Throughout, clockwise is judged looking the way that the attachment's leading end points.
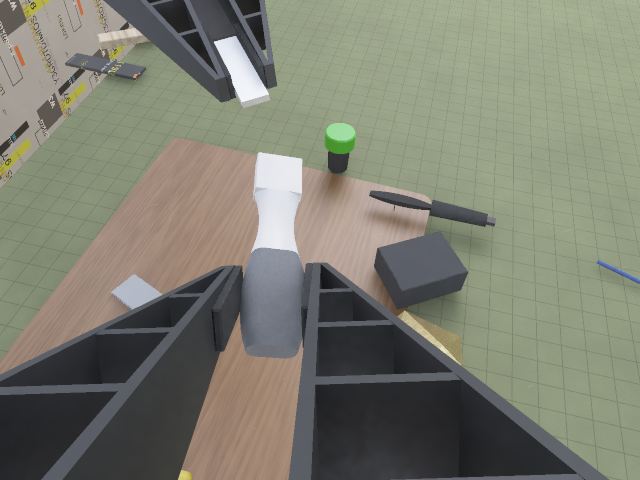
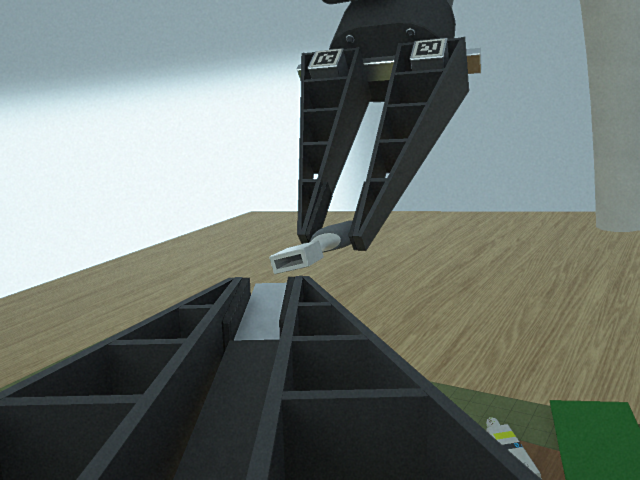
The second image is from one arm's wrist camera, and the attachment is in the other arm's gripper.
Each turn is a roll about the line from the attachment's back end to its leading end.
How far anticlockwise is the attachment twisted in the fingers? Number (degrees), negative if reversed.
-15
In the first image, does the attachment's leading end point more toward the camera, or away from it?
Away
